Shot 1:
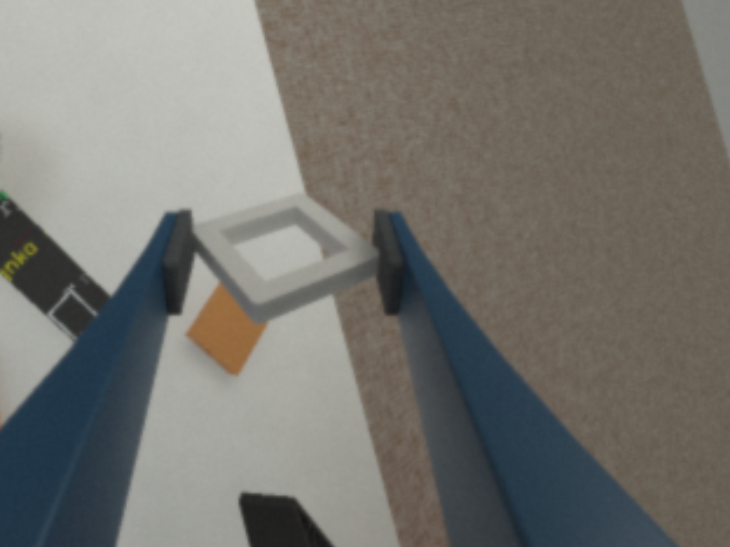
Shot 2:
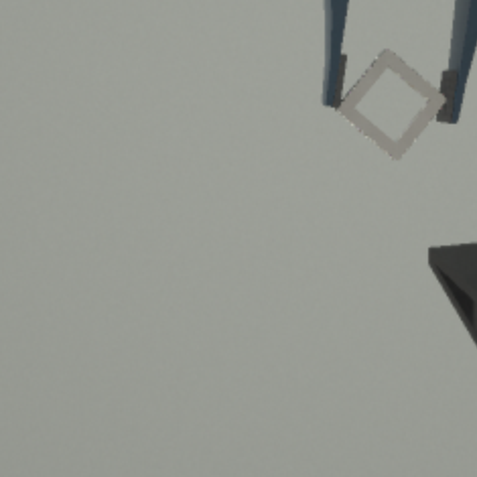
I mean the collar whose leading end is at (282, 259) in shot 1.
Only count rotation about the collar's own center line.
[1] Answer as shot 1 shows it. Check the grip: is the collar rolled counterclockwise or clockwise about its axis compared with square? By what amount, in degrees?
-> Counterclockwise, 32 degrees
